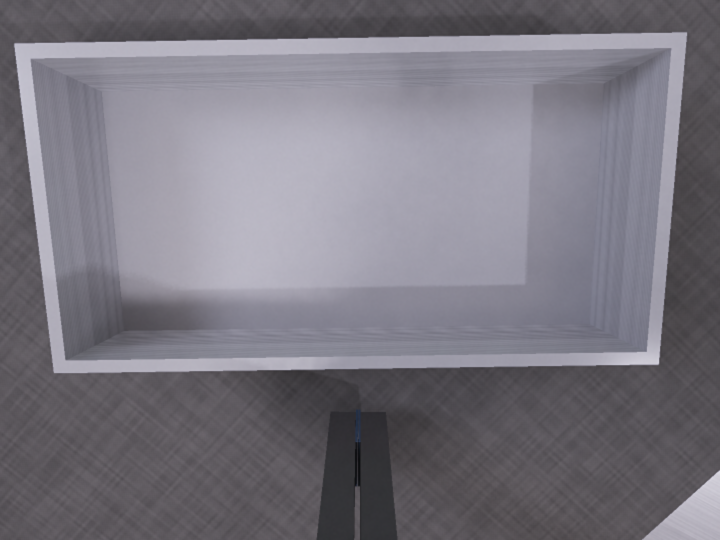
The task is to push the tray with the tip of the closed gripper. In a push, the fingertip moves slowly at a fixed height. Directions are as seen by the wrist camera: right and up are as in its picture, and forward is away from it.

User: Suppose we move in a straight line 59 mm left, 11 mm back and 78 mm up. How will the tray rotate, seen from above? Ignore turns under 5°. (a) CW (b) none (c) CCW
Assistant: a

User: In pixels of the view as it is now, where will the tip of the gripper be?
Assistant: [193, 225]

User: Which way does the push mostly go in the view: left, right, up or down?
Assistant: up

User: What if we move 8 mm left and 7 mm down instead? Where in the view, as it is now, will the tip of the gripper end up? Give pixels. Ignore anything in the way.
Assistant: [337, 448]

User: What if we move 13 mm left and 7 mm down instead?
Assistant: [325, 448]

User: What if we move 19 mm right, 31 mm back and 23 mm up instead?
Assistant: [418, 395]
